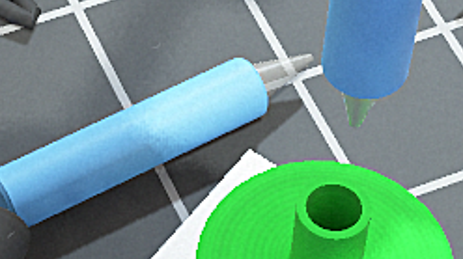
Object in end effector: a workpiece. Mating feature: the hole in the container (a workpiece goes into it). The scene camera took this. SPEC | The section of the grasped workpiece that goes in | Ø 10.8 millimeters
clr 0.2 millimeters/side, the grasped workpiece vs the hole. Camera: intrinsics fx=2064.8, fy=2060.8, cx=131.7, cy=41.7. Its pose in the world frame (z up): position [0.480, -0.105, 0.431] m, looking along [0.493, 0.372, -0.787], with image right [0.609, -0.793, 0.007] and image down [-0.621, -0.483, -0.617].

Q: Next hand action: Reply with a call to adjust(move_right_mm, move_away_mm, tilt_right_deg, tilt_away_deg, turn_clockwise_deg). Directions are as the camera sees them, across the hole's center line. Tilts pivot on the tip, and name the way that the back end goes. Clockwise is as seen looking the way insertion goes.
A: adjust(-1.6, -7.5, 0, 0, 0)

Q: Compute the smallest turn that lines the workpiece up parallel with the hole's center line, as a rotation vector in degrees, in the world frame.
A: [0, 0, 0]

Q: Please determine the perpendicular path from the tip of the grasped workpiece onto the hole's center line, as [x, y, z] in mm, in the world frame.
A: [-7.4, -2.0, 0.0]

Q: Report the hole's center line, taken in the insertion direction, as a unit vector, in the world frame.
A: [0.00, 0.00, -1.00]

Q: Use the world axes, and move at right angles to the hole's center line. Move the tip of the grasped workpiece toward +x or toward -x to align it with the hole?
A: -x

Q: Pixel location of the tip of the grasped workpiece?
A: [355, 123]

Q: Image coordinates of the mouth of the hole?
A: [333, 207]

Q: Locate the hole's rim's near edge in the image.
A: [330, 230]

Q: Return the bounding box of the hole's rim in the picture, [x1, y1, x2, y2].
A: [305, 184, 362, 231]

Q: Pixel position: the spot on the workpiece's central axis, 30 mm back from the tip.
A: [371, 26]

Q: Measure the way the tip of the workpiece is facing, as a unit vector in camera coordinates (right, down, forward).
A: [-0.01, 0.62, 0.79]

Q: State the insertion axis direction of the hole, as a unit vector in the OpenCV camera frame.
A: [-0.01, 0.62, 0.79]

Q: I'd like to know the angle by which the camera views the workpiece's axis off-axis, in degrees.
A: 36 deg

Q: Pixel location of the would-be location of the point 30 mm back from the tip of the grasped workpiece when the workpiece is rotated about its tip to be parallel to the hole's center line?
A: [370, 26]

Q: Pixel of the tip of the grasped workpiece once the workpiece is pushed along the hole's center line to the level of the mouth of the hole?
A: [346, 177]
